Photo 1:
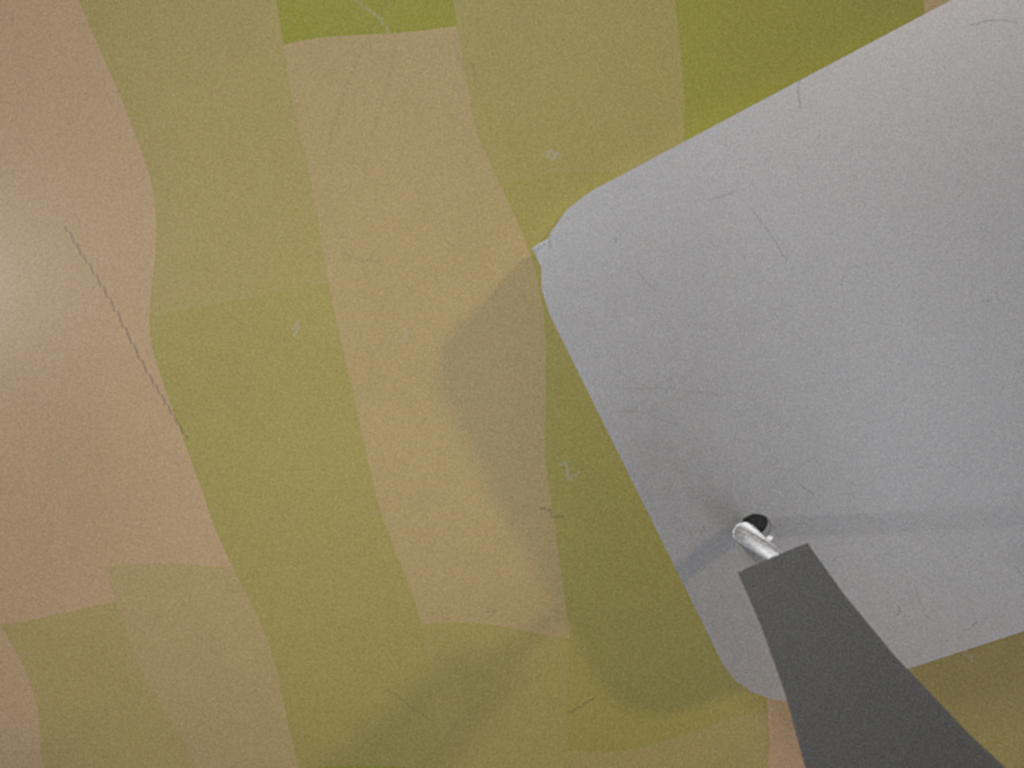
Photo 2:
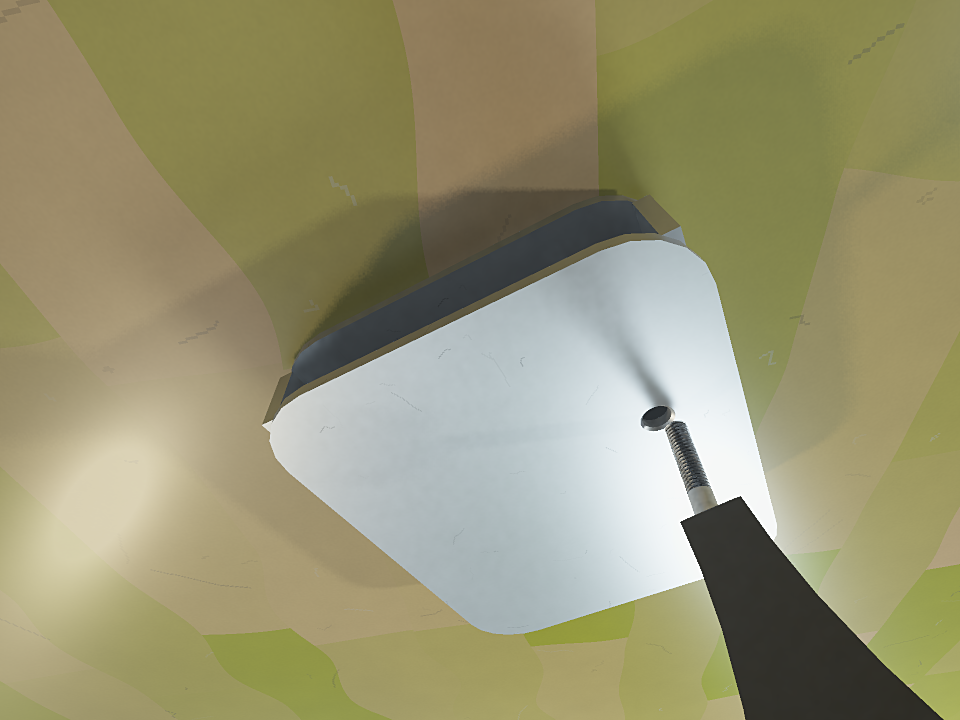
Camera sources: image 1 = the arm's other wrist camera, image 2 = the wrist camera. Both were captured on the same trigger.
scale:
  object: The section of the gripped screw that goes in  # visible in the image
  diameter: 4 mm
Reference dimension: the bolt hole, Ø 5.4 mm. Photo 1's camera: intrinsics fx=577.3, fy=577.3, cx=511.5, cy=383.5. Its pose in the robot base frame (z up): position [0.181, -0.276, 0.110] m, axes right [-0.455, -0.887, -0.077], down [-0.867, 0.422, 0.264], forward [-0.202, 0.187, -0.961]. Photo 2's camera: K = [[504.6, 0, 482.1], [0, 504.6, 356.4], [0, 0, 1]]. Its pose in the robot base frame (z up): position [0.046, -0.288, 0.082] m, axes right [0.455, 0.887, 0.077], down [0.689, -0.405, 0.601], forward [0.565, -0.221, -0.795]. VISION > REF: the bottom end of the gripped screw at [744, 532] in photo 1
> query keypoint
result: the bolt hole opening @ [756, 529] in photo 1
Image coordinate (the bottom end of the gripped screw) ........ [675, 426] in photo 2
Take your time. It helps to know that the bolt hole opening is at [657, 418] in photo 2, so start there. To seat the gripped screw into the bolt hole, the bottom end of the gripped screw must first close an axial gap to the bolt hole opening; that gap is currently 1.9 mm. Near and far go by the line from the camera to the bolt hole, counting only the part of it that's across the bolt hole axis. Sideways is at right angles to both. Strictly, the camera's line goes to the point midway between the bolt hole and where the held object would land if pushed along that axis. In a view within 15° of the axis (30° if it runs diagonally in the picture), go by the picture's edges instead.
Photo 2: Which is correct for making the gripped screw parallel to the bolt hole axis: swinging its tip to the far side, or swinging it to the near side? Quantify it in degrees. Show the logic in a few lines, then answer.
Tip at [675, 426]
10 mm back along its center line: [693, 474]
If it were straight, that would be at [698, 469]
The difference has a component of 3.7 px to the far side
At about 3.64 px/mm, that's 3.7 / 3.64 = 1.0 mm
Its rear end leans asin(1.0 / 10) = 6° that way, so its tip points to the near side
Final answer: far side, 6°
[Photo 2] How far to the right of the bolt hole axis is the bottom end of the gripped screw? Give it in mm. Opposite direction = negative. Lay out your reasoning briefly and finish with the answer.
Tip at [675, 426], bolt hole at [657, 418]
Gap along the axis ≈ 1.9 mm
Pushed straight in, it lands at [671, 419]
Its miss has a component of 12.0 px right
Scale that way ≈ 5.66 px/mm
Offset = 12.0 / 5.66 = 2.1 mm
Final answer: 2.1
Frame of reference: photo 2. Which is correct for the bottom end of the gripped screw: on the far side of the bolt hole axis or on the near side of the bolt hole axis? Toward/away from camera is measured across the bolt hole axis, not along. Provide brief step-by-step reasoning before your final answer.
Photo 2: tip at [675, 426], bolt hole at [657, 418]
Photo 1: tip at [744, 532], bolt hole at [756, 529]
Let g be the gap along the axis, d the offset away from photo 2's camera, and s the offset to the right in photo 2
s ≈ 2.1 mm
In photo 2 it looks 2.5 mm out along the axis: 0.76 g + 0.65 d - 0.01 s = 2.5
In photo 1 it looks -0.4 mm out along the axis: 0.56 g - 0.83 d - 0.06 s = -0.4
Solving: g = 1.9 mm, d = 1.6 mm
Final answer: far side
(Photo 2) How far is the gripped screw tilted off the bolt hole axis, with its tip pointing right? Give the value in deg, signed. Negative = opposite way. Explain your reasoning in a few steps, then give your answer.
Tip at [675, 426]
10 mm back along its center line: [693, 474]
If it were straight, that would be at [698, 469]
The difference has a component of 7.0 px left
At about 6.28 px/mm, that's 7.0 / 6.28 = 1.1 mm
Its rear end leans asin(1.1 / 10) = 6° that way, so its tip points right
Final answer: 6
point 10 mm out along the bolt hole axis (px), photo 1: [777, 562]
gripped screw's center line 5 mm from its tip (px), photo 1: [755, 544]
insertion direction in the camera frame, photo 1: [0.08, -0.26, 0.96]
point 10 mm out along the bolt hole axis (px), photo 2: [678, 460]
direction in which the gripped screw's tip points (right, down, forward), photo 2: [-0.03, -0.71, 0.70]
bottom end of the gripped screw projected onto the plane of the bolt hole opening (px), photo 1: [740, 527]
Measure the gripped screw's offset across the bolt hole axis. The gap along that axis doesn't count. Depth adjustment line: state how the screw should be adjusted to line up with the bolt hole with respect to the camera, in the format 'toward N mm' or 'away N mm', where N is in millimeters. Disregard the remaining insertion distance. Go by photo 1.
away 1.7 mm
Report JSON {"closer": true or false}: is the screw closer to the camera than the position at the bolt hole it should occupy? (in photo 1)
{"closer": true}
